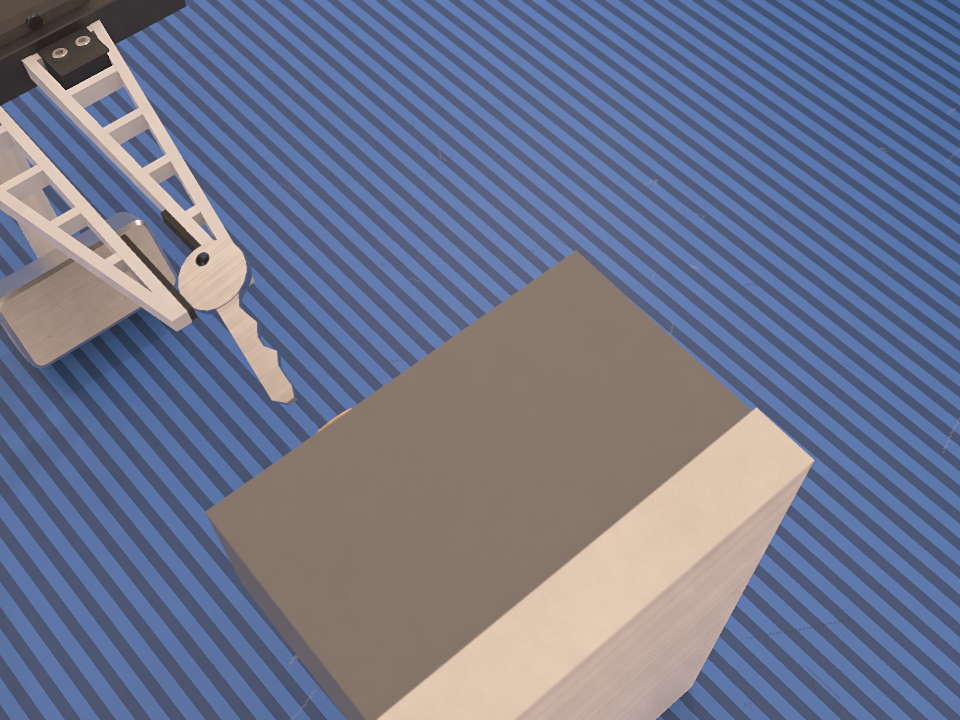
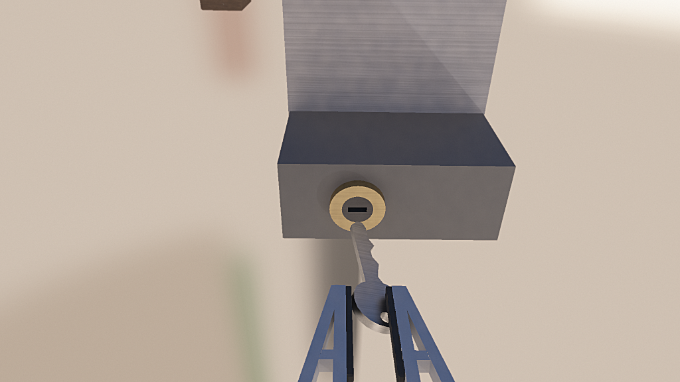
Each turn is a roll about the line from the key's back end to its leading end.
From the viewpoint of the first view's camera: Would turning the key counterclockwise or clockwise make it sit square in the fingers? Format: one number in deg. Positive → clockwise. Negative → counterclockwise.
19.7

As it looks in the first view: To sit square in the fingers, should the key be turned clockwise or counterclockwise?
Clockwise

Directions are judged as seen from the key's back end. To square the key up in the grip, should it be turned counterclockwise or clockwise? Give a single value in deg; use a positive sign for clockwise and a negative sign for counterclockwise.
-19.7
